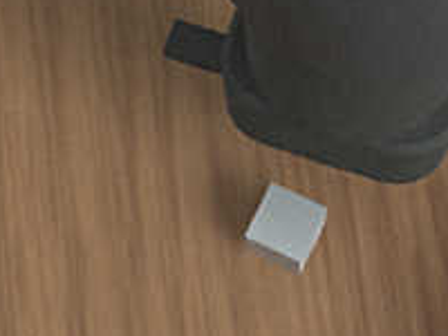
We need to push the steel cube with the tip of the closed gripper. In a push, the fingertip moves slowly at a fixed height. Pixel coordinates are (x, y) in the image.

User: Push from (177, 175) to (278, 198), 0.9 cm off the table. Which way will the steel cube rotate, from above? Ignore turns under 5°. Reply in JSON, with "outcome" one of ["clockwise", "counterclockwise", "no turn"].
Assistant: {"outcome": "clockwise"}
